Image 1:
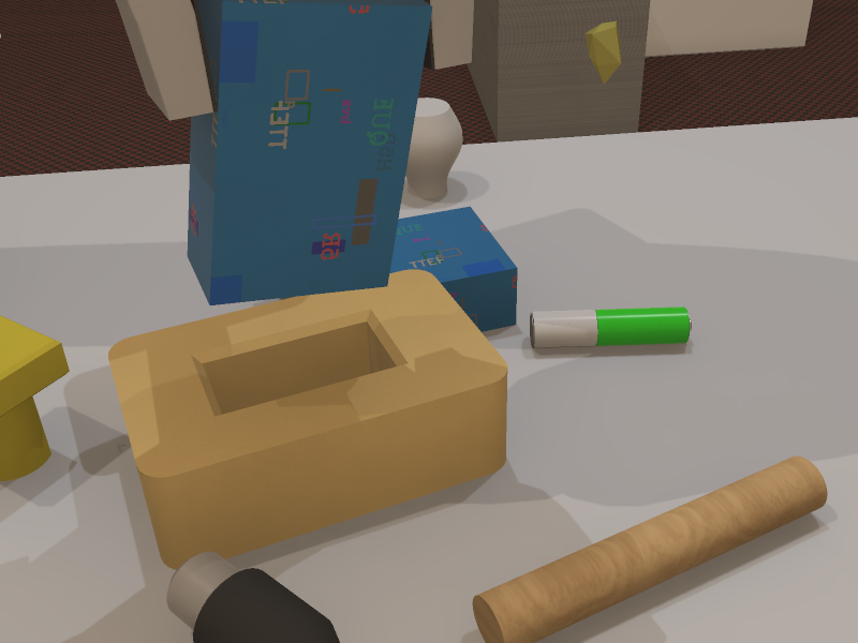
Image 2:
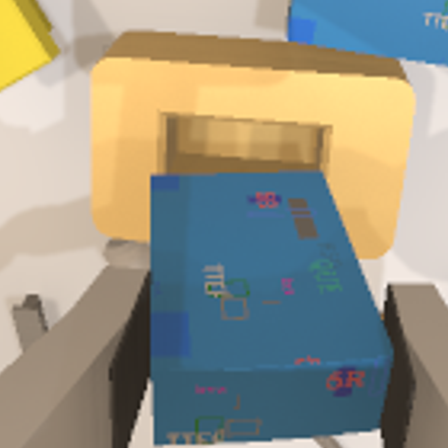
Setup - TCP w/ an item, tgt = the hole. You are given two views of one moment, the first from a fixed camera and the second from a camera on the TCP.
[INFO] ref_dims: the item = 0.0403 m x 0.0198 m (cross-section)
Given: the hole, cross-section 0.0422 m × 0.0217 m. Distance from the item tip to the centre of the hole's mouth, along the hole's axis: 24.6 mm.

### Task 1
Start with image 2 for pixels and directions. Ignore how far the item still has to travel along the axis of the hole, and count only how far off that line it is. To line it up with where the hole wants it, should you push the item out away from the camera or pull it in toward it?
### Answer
Pull in
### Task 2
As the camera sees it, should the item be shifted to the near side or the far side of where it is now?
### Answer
the near side
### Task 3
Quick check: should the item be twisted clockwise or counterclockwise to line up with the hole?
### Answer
clockwise
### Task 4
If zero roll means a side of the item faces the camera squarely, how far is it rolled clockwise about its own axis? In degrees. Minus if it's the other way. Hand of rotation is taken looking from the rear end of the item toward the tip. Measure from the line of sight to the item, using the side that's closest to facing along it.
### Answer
10
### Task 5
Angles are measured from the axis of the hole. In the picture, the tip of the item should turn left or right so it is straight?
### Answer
right
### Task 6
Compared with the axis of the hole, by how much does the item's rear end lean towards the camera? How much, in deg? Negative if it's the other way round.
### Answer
-3
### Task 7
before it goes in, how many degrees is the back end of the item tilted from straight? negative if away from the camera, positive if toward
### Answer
-3°
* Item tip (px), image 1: (288, 272)
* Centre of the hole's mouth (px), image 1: (298, 358)
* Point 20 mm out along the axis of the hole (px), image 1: (289, 287)
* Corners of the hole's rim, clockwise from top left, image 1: (200, 356), (366, 314), (397, 360), (221, 408)
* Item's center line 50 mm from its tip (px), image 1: (308, 56)
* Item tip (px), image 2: (235, 208)
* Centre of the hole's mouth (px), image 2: (242, 162)
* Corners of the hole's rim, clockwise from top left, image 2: (165, 118), (324, 131), (316, 203), (163, 190)
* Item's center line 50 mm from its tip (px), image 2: (262, 353)
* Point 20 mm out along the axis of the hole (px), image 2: (237, 196)
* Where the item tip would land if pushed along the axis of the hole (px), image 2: (242, 164)
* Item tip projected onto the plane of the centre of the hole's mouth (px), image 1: (299, 360)
